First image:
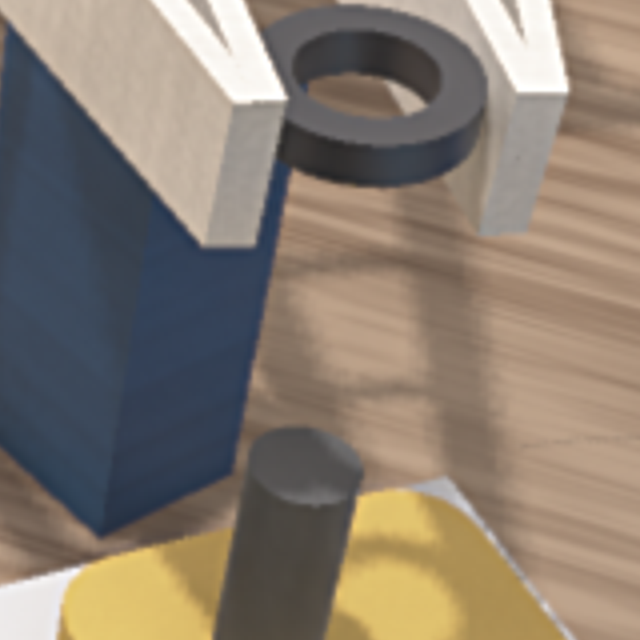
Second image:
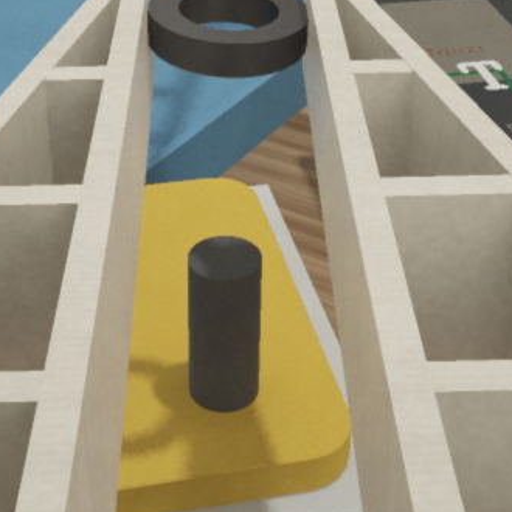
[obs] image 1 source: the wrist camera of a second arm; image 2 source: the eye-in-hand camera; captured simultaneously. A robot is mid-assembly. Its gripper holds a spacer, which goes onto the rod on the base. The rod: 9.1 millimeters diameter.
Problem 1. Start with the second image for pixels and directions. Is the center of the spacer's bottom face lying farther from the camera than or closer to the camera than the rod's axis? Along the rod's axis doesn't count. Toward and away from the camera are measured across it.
Closer

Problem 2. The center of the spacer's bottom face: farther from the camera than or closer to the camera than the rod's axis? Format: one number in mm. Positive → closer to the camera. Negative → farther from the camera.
4

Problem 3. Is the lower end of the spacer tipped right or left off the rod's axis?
Left

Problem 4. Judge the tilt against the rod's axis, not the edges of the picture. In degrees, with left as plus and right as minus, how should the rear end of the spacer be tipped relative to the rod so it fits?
+3°
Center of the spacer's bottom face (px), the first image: [359, 118]
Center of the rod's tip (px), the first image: [305, 464]
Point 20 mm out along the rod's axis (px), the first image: [349, 264]
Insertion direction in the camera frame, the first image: [-0.08, 0.76, 0.65]
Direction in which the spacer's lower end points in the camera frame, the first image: [-0.03, 0.75, 0.66]
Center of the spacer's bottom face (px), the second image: [226, 43]
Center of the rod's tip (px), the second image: [224, 257]
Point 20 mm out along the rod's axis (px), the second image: [226, 113]
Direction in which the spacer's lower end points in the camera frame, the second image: [-0.06, 0.90, 0.43]
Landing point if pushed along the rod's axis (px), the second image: [224, 275]
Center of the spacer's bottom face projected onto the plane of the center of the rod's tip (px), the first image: [293, 434]

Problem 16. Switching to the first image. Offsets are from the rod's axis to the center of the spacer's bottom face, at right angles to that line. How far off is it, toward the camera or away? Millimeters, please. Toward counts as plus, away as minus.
-3 mm

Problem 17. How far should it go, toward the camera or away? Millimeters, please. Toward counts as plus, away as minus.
+3 mm
